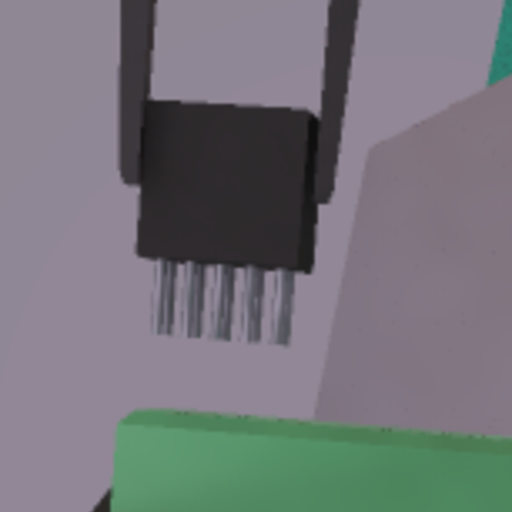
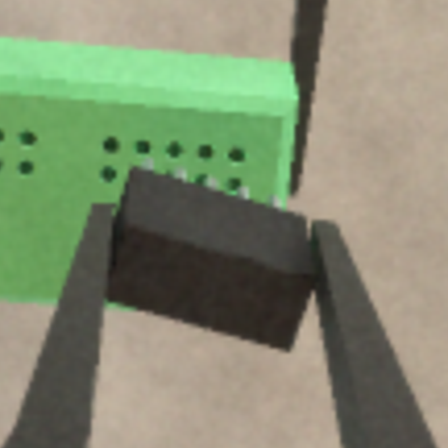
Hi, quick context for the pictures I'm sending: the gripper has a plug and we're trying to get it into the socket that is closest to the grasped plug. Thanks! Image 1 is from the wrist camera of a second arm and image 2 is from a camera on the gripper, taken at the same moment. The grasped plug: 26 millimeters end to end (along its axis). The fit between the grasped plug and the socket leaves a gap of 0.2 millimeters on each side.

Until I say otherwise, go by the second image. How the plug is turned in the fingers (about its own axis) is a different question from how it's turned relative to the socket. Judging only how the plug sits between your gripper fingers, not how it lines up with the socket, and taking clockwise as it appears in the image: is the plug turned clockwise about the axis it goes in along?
Yes
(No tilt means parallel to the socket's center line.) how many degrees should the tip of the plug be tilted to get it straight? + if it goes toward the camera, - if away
+2°
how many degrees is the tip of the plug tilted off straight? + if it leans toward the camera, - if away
-2°
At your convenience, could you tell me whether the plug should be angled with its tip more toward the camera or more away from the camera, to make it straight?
Toward
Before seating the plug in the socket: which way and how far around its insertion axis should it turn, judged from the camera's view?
counterclockwise 12°
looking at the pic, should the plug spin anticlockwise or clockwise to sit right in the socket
anticlockwise
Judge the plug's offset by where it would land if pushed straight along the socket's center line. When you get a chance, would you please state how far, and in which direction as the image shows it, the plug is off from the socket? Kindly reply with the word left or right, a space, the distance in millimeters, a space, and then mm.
right 4 mm
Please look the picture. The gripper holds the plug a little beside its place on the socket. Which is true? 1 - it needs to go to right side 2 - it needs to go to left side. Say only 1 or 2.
2
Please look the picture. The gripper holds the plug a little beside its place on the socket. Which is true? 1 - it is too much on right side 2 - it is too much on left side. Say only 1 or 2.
1
